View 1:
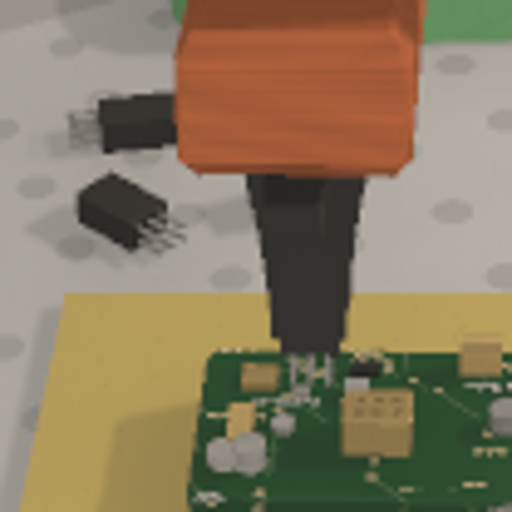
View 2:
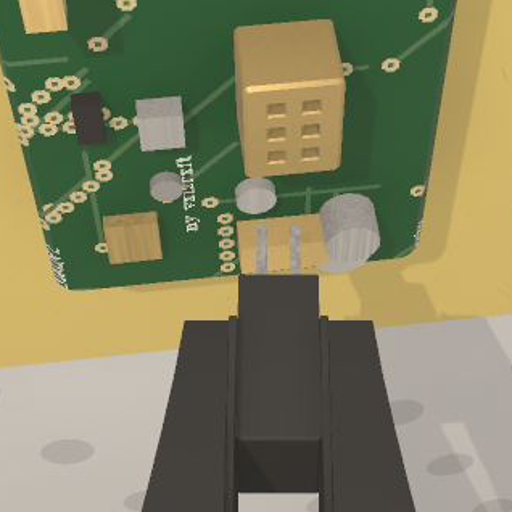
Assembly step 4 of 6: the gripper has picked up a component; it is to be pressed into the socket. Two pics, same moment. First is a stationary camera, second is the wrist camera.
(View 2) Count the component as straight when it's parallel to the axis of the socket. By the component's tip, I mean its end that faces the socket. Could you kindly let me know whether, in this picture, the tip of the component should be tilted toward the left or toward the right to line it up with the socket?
The tip should be tilted toward the left.
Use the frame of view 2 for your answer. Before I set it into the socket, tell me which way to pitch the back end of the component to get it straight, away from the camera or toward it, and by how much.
Away from the camera by 1.9°
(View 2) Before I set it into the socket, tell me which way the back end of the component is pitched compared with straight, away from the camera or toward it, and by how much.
Toward the camera by 1.9°
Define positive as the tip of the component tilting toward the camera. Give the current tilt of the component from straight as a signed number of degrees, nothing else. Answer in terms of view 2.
-1.9
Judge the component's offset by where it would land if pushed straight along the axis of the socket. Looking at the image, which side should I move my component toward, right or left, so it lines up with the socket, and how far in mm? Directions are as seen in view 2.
Right, 3.5 mm
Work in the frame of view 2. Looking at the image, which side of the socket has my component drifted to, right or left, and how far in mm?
Left, 3.5 mm
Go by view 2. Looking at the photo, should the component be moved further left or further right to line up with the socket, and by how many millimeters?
Further right, 3.5 mm
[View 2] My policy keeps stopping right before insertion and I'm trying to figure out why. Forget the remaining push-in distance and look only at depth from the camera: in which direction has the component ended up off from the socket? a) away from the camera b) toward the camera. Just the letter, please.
a
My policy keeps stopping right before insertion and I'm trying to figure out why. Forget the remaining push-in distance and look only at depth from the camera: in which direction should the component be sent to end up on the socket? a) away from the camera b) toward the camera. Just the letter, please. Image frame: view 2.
b
